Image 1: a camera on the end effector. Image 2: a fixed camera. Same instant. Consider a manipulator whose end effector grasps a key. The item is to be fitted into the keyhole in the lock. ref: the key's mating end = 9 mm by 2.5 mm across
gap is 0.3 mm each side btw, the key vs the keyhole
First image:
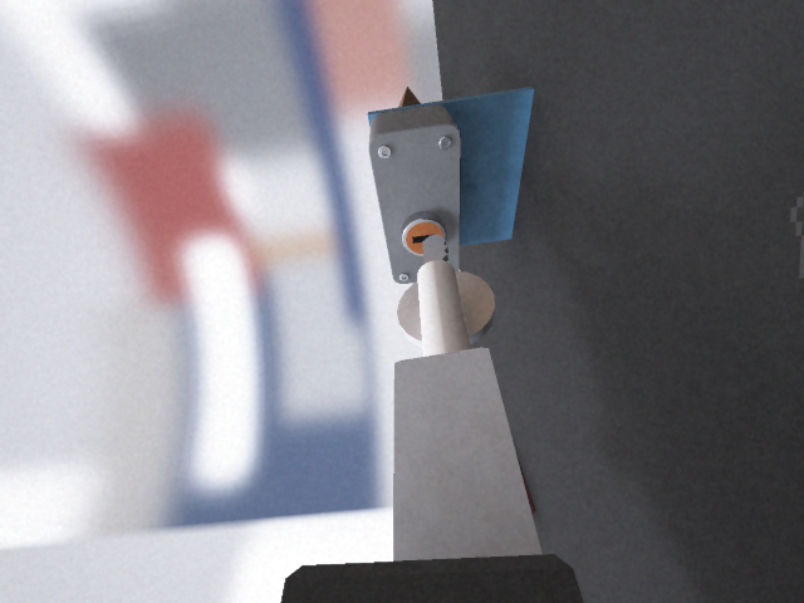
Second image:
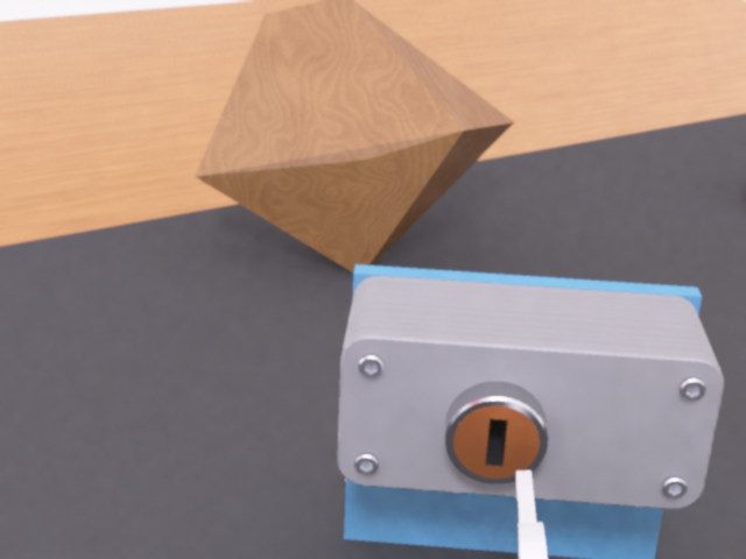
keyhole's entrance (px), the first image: (424, 238)
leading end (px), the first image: (434, 237)
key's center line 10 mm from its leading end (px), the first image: (436, 253)
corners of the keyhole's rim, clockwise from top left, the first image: (412, 236), (436, 233), (436, 240), (412, 243)
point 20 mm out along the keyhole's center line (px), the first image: (430, 269)
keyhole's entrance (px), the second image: (496, 442)
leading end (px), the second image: (523, 484)
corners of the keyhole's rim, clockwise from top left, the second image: (489, 418), (507, 419), (503, 466), (485, 465)
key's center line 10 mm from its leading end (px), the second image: (526, 517)
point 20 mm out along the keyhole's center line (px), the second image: (499, 511)
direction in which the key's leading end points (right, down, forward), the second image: [0.07, -0.38, 0.92]
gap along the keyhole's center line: 7.2 mm
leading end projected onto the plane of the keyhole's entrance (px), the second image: (521, 460)
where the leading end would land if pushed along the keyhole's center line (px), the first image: (431, 227)

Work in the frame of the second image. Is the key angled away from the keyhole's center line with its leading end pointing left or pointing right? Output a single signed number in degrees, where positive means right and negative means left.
0

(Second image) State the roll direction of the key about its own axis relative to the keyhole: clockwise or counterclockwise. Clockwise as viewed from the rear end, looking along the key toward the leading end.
counterclockwise

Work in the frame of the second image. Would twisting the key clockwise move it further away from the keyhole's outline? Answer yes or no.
No

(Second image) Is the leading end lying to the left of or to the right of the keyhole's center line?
right

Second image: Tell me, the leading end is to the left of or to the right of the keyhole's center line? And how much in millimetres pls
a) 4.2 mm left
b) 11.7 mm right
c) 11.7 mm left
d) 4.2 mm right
d

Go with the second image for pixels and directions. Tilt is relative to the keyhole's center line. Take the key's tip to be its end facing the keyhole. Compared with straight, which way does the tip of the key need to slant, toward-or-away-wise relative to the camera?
Toward the camera

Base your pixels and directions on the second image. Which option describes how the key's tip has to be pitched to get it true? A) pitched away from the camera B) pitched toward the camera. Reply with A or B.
B

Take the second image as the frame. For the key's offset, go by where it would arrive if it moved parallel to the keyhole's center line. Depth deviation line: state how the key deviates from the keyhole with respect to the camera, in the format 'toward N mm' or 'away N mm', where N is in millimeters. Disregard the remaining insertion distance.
away 3.9 mm

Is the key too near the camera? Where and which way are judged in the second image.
No
